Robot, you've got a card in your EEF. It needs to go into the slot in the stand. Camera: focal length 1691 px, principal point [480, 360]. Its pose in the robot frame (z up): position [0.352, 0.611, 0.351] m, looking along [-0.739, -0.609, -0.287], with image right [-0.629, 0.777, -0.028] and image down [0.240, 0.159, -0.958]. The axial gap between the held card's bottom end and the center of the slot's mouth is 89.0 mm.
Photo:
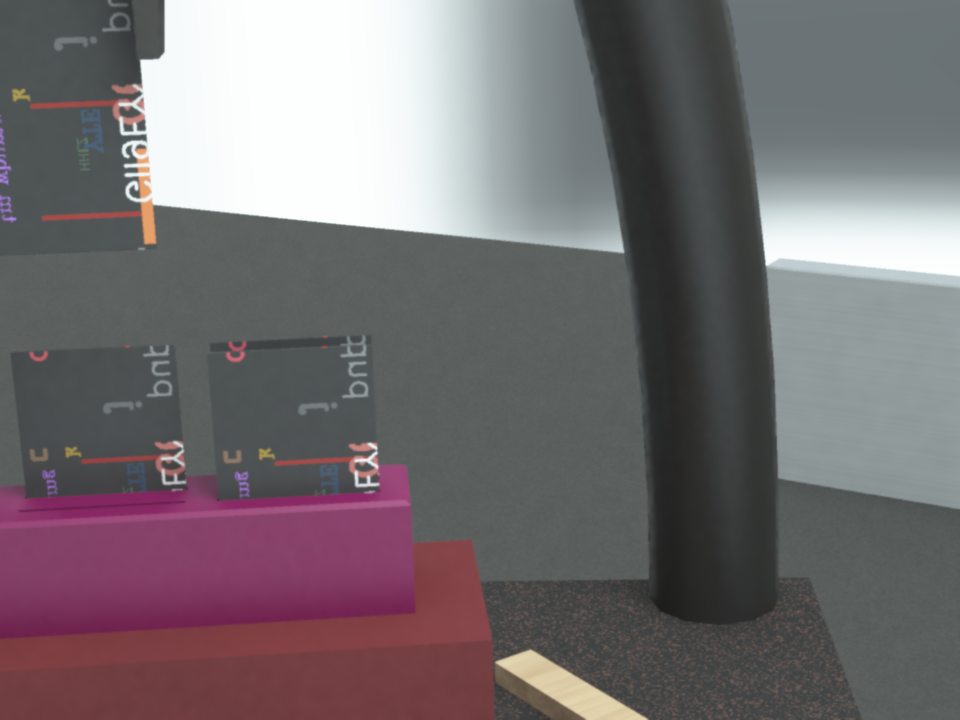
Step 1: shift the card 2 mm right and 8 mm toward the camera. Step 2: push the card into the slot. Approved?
No. That move goes the wrong way. Move the card 2 mm right and 8 mm away from the camera. Then guide it straight in.
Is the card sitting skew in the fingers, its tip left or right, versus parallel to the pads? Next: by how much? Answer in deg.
0°
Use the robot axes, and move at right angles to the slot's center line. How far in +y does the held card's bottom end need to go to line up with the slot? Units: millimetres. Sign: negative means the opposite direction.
-5
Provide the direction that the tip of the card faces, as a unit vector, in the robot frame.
[0.00, 0.00, -1.00]
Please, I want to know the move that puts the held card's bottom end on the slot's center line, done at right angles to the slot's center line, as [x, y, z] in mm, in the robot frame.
[-6.4, -4.9, 0.0]
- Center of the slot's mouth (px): [102, 506]
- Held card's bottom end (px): [69, 252]
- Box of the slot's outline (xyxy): [19, 500, 184, 512]
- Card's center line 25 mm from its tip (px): [62, 174]
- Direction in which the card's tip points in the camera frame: [0.03, 0.96, 0.29]
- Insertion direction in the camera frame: [0.03, 0.96, 0.29]
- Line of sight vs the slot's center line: 69°
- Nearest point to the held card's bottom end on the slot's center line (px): [76, 246]
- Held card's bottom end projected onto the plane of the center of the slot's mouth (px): [96, 515]
